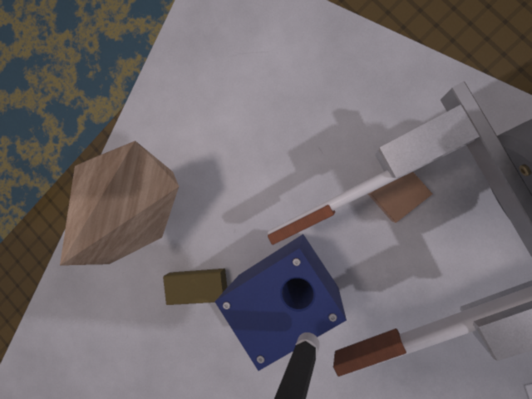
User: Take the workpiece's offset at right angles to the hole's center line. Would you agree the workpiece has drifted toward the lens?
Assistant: No
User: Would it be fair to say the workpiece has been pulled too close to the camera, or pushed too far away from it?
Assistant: pushed
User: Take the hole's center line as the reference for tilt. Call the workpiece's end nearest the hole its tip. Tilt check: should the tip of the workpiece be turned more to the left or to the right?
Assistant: left
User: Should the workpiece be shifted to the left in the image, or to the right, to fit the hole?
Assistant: It should be shifted to the left.
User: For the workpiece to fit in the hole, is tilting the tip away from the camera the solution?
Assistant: Yes
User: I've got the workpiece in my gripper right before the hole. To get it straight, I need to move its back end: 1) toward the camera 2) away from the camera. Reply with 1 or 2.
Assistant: 1
